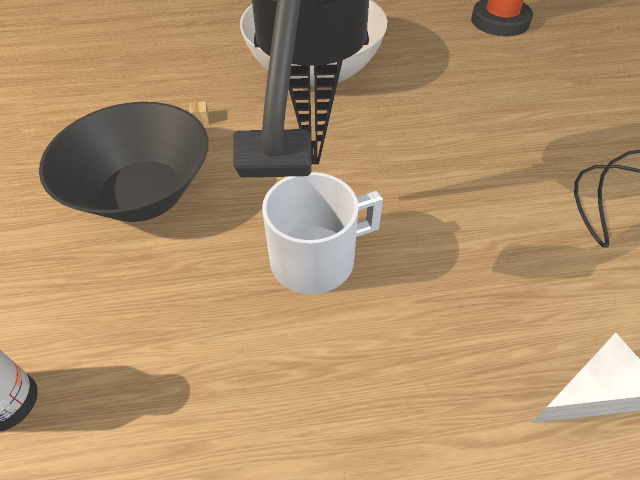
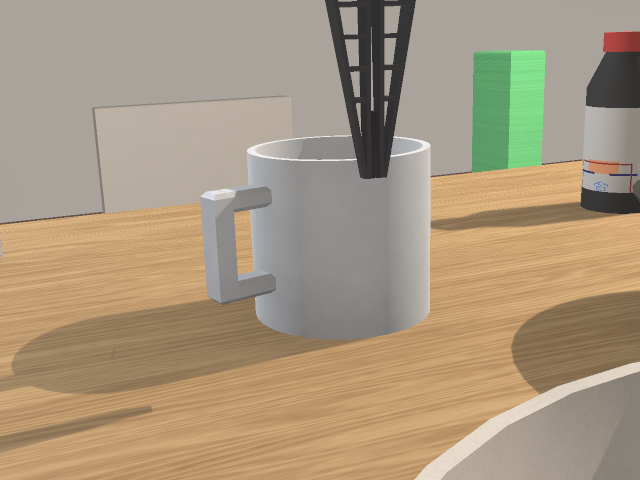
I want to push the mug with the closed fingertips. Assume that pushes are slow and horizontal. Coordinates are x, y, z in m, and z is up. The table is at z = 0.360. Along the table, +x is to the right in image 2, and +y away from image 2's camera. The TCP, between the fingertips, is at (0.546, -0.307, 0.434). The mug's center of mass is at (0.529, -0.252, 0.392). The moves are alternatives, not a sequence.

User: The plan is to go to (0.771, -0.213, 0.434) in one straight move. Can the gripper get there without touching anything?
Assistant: Yes.

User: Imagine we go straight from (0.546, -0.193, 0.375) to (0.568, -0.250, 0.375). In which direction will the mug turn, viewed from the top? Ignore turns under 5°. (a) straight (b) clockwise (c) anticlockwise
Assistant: b

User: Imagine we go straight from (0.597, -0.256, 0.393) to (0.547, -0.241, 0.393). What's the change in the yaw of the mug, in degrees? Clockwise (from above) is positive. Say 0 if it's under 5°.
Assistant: -18

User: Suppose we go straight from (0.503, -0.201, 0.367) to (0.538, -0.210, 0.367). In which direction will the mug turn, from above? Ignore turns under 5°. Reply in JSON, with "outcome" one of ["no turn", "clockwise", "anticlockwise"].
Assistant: {"outcome": "clockwise"}

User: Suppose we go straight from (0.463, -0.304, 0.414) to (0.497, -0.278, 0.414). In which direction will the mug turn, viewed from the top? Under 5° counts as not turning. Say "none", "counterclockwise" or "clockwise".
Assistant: none

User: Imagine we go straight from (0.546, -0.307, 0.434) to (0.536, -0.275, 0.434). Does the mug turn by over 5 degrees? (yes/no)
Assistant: no

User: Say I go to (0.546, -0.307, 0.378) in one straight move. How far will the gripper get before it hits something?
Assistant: All the way

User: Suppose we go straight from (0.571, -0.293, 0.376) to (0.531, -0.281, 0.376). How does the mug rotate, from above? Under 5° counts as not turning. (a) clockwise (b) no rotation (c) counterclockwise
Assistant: a
